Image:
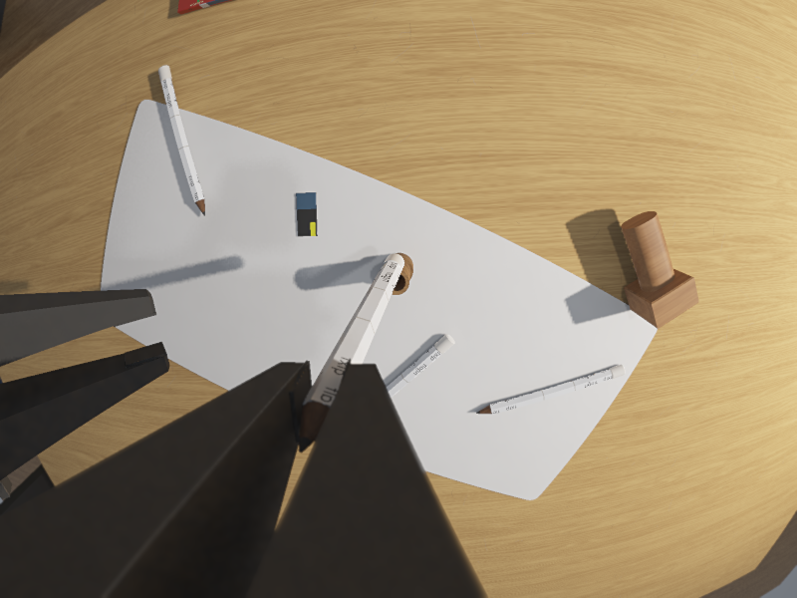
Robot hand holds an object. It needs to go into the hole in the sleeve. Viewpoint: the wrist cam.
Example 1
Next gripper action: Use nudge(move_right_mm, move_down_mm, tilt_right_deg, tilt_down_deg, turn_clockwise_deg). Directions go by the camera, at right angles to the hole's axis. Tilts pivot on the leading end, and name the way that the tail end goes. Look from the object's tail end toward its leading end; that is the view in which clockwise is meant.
nudge(-1.2, 19.5, 5, -6, 0)
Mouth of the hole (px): (396, 282)
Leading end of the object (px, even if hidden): (395, 262)
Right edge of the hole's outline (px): (405, 282)
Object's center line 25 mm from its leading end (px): (387, 277)
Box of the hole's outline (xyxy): [387, 273, 405, 291]
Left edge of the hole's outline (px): (387, 282)
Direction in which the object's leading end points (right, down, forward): [0.14, -0.39, 0.91]
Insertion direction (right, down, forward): [0.05, -0.30, 0.95]
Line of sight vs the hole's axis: 15 degrees
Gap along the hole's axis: 30.5 mm
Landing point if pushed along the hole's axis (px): (398, 251)
